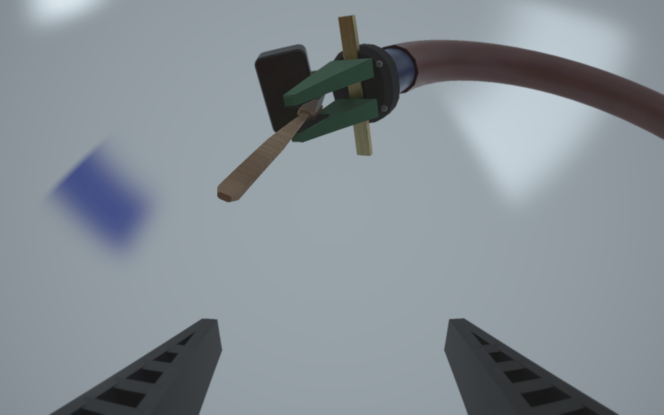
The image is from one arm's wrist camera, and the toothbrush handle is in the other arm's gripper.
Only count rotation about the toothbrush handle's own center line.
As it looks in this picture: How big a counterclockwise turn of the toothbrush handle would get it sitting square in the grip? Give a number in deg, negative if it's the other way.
27

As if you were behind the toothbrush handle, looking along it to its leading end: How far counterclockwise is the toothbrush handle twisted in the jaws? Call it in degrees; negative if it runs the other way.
27
